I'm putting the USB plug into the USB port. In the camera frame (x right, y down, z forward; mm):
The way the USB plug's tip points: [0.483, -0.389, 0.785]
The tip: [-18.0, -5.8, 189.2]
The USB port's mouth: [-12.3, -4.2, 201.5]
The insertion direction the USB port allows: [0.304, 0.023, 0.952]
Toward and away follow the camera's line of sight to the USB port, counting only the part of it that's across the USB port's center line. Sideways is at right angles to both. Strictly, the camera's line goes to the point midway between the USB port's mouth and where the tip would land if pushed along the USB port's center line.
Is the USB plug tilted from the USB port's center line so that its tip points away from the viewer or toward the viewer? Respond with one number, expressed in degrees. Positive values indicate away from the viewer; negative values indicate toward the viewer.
-11
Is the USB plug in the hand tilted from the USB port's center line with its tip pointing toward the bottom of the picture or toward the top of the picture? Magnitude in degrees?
Up, 26°
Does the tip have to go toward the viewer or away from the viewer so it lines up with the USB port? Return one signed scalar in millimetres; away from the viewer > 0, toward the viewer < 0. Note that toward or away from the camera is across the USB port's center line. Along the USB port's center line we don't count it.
-2
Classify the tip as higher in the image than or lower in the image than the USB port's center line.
Higher
